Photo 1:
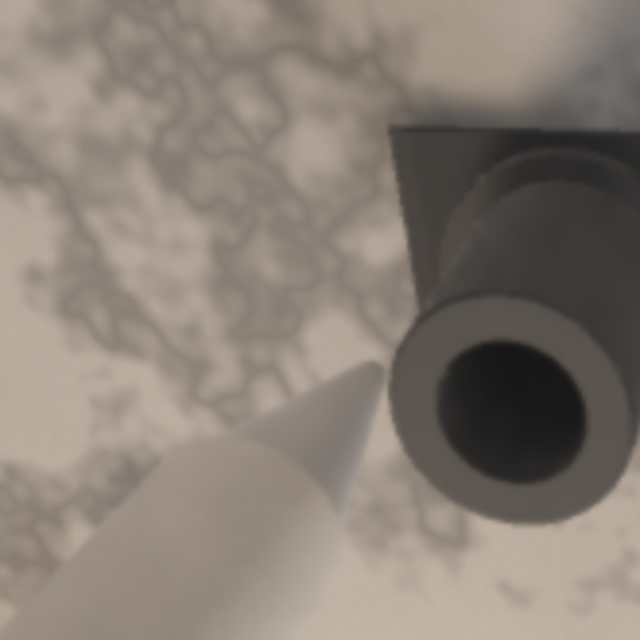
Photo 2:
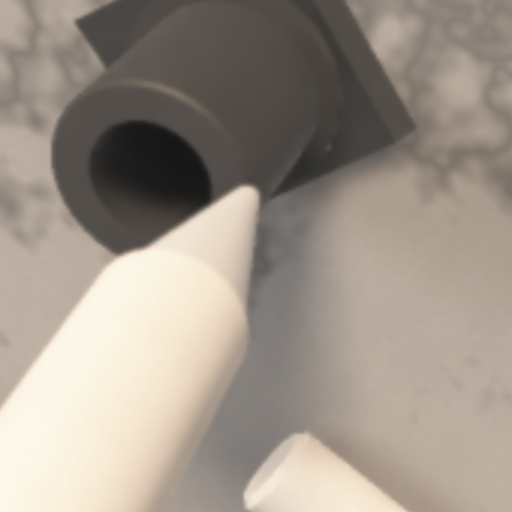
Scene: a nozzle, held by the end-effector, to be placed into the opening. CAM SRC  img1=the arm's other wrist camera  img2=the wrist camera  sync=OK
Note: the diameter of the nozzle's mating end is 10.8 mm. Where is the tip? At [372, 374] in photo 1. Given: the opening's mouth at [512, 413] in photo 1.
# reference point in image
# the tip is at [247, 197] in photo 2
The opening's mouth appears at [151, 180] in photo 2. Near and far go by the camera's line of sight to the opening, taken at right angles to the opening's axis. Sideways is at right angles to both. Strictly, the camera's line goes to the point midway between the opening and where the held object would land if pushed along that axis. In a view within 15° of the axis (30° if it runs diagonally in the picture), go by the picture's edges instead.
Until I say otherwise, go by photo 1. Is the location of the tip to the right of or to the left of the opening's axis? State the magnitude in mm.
9.8 mm left
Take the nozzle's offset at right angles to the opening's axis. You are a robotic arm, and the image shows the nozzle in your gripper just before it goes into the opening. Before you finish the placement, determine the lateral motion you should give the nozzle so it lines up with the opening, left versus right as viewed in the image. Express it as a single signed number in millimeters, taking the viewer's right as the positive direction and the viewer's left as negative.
+9.8 mm
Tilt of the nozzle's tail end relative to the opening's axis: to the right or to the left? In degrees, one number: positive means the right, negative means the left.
-3
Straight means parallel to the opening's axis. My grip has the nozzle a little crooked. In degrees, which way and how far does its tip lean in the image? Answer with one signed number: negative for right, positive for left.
-3°
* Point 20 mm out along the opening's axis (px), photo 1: [457, 525]
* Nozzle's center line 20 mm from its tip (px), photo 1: [285, 480]
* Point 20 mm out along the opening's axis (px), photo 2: [76, 262]
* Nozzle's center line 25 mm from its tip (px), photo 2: [179, 307]
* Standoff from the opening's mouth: 3.3 mm
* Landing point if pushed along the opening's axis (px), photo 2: [257, 184]
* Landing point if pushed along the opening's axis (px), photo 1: [382, 357]
